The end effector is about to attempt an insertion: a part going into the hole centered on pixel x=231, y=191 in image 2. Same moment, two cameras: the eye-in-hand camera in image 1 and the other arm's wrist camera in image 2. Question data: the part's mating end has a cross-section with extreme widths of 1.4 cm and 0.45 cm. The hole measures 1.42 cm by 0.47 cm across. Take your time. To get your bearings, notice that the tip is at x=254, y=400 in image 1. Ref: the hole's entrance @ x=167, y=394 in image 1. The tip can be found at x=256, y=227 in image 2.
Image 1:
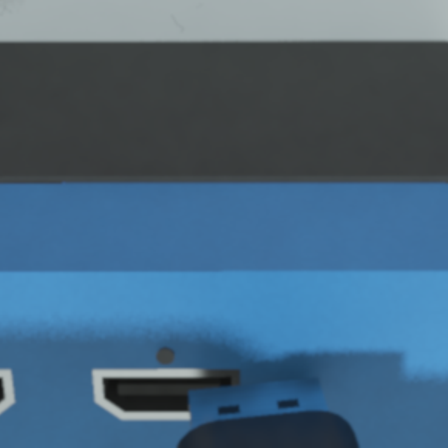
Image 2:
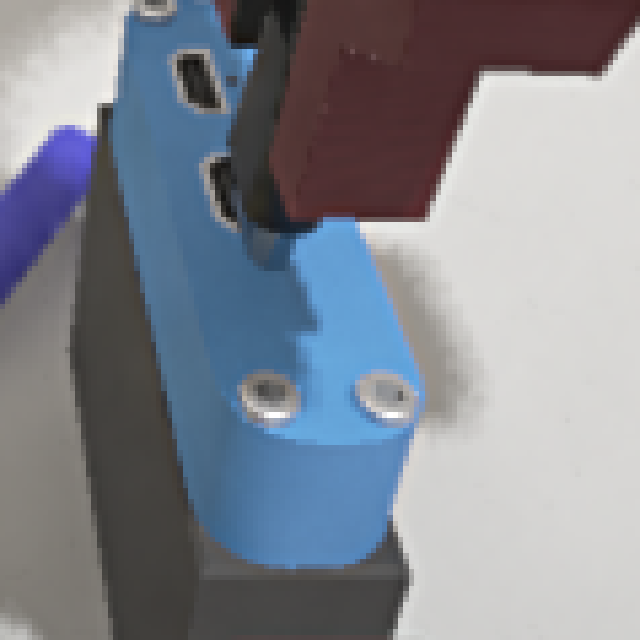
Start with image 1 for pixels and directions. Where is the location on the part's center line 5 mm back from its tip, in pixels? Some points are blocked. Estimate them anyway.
x=259, y=430
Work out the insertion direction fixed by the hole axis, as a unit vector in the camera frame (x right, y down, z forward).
[0.00, -0.34, 0.94]
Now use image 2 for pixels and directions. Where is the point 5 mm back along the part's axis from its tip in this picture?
x=265, y=201
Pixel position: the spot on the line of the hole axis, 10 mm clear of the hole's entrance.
x=242, y=131
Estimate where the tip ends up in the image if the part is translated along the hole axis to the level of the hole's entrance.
x=253, y=240
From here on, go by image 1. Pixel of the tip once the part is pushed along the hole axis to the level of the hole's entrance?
x=254, y=387
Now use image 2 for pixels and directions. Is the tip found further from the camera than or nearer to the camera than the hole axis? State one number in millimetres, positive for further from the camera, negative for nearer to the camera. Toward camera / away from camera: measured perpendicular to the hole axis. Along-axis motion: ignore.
-8.8
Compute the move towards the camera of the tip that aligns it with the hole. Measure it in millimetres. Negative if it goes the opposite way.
-8.8
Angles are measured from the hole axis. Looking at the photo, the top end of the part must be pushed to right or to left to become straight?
left
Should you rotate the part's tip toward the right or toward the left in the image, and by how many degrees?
Toward the right, 5.6°
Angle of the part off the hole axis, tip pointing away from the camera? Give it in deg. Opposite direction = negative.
+7.6
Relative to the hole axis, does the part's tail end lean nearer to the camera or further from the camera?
nearer
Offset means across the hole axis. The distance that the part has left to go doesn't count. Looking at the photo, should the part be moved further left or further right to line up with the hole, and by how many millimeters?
Further left, 3.9 mm
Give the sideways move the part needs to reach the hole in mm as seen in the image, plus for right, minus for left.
-3.9 mm
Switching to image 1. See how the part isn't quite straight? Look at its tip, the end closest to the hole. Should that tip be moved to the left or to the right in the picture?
Right
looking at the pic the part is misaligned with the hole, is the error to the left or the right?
to the right
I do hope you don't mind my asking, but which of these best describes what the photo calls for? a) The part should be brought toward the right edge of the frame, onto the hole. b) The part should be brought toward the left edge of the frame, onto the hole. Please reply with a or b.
b
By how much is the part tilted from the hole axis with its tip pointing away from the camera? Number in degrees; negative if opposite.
+4.0
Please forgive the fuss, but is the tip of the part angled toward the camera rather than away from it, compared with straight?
No
